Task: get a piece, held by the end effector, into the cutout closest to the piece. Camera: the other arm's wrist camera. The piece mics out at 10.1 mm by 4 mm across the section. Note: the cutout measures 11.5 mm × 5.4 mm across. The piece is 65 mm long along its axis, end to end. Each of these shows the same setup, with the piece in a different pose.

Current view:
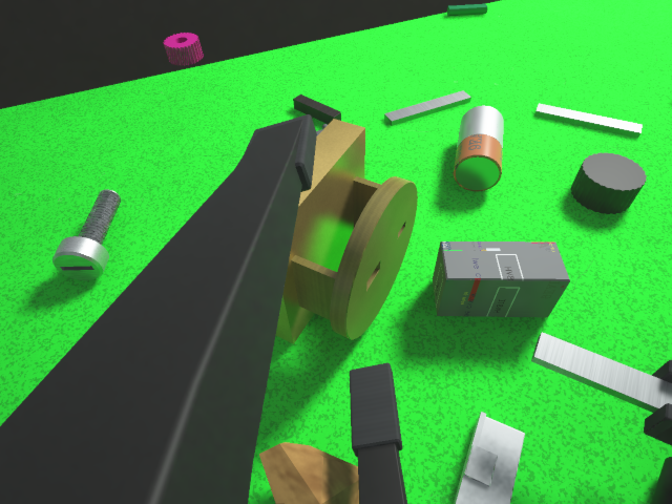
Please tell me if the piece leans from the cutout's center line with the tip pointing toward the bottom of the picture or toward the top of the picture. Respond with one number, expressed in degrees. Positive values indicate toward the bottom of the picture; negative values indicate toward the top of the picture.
0
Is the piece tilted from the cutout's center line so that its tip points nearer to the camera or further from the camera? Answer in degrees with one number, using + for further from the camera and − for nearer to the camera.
0
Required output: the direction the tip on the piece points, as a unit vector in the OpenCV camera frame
[-0.88, -0.35, 0.34]
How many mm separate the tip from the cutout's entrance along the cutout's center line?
62 mm

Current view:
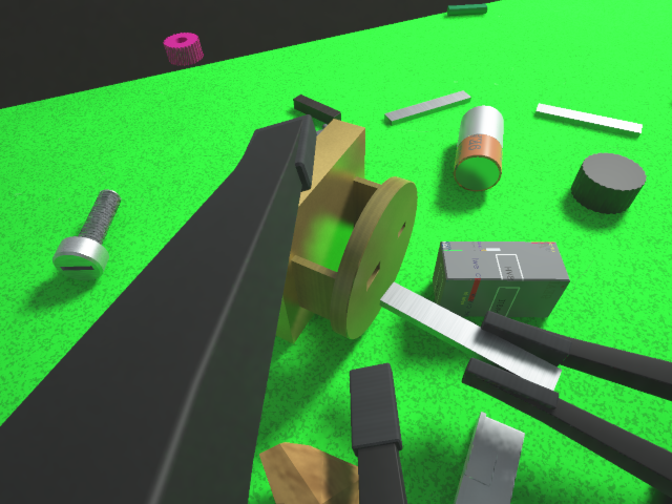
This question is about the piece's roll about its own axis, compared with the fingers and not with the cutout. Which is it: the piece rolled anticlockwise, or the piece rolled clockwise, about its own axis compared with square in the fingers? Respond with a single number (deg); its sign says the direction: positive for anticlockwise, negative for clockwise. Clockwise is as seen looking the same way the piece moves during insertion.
-9
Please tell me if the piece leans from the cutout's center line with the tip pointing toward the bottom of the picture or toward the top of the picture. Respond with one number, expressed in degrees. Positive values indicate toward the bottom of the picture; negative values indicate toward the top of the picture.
-6
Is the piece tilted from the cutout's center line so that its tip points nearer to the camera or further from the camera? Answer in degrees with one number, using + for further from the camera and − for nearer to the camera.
4
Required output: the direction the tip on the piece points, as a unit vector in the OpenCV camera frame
[-0.81, -0.42, 0.40]
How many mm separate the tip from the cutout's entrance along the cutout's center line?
7 mm

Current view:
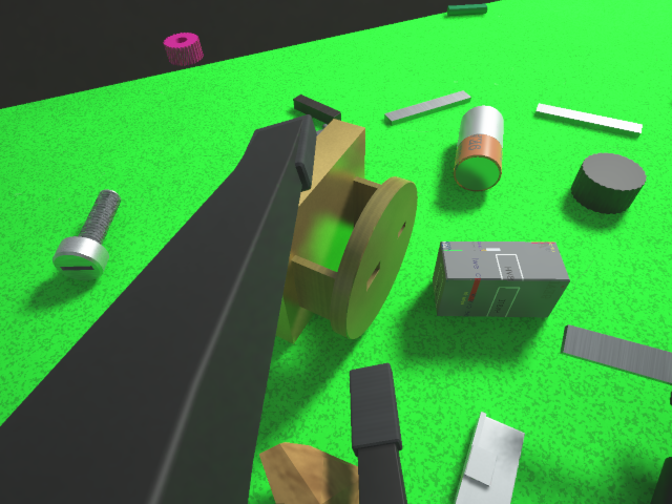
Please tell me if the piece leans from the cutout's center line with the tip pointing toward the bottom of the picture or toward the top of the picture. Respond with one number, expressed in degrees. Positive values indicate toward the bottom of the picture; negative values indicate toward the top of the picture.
7
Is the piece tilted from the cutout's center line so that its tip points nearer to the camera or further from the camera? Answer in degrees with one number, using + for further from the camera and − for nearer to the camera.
-5
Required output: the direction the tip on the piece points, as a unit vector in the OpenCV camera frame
[-0.94, -0.25, 0.25]
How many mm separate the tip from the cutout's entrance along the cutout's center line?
71 mm

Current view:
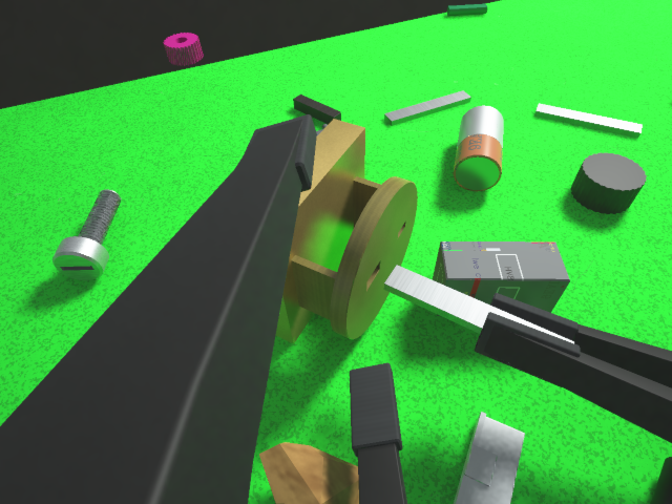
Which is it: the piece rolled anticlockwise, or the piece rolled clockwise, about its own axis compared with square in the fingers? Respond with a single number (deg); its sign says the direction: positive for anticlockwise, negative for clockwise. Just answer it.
28
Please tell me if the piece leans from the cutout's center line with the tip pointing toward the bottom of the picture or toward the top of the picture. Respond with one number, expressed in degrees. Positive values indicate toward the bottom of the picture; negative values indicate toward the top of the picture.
-2
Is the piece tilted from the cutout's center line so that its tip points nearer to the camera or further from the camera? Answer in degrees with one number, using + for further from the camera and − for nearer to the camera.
2
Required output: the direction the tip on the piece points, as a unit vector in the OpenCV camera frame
[-0.85, -0.38, 0.36]
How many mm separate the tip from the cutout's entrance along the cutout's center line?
7 mm

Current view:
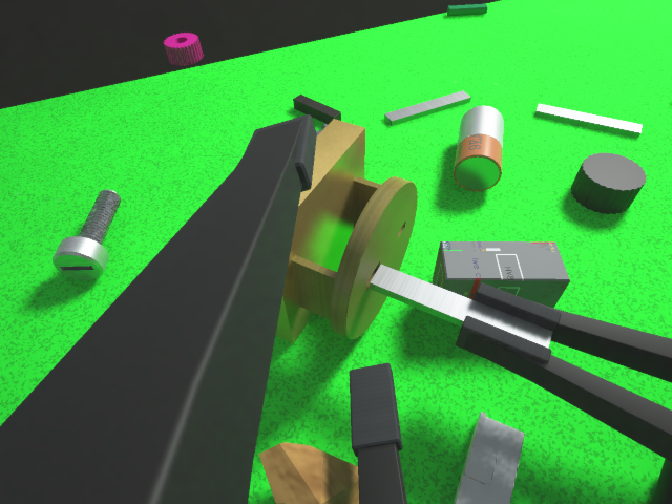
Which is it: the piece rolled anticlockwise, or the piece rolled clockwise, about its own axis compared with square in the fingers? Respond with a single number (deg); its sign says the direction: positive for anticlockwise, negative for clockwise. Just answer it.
0
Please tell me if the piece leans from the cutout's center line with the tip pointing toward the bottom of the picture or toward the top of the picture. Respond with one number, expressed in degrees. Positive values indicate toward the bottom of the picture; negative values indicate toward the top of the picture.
0
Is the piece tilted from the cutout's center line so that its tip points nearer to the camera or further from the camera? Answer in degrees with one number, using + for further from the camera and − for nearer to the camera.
0
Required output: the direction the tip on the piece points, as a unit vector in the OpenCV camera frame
[-0.88, -0.35, 0.34]
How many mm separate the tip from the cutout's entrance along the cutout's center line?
1 mm

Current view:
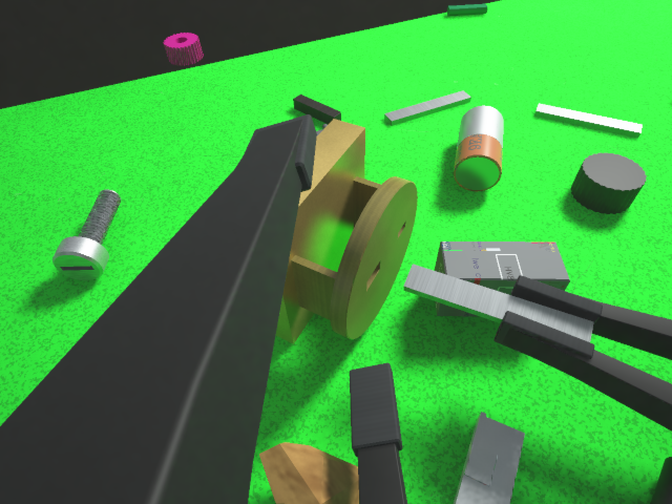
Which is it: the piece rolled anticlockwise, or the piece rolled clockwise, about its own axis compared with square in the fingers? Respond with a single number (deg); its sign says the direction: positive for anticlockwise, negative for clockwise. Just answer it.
11
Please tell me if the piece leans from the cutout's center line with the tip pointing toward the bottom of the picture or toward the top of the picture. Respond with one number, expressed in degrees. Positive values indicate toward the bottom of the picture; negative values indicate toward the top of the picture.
3
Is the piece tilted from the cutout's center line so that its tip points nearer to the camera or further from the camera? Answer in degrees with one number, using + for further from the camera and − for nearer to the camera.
-2
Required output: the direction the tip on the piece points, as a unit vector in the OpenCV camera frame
[-0.91, -0.30, 0.30]
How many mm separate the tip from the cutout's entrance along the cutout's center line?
12 mm

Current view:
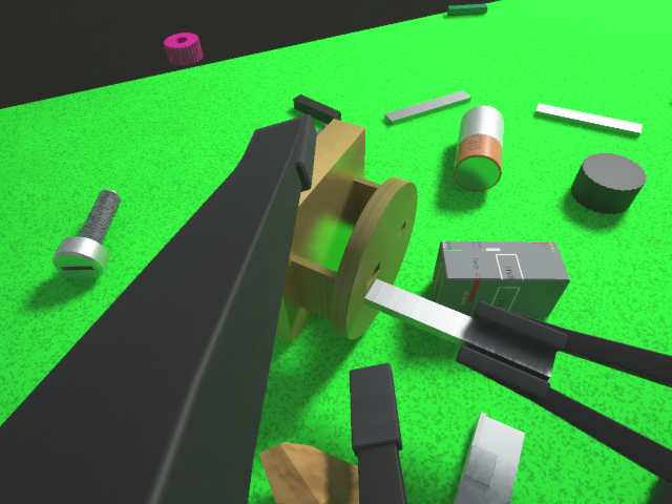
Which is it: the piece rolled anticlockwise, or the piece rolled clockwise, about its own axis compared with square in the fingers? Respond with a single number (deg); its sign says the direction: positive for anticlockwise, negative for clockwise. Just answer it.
-30
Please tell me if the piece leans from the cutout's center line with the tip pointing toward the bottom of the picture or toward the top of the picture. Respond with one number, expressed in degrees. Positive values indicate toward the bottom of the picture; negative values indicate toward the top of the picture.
0
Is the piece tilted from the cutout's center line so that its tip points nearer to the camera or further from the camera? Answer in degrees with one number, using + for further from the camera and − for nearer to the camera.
0
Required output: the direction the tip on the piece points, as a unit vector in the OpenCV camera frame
[-0.88, -0.35, 0.34]
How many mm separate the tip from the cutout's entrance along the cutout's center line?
3 mm
